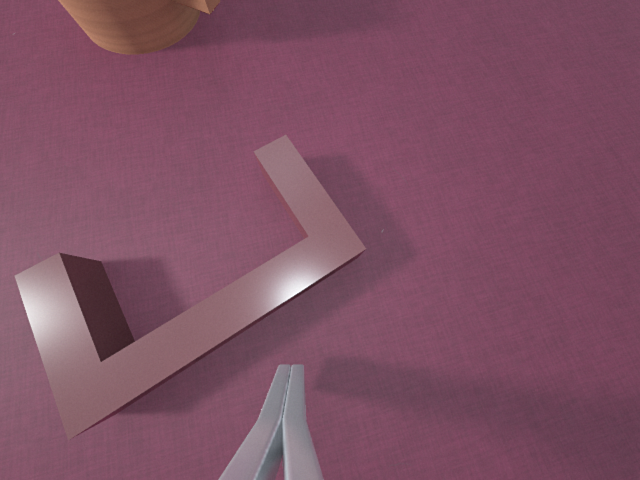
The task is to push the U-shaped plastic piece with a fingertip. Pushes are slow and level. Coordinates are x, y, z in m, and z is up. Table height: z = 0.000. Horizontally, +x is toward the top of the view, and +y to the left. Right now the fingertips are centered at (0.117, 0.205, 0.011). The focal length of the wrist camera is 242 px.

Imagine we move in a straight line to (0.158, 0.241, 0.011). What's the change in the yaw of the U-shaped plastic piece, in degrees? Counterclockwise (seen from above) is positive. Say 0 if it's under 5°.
0
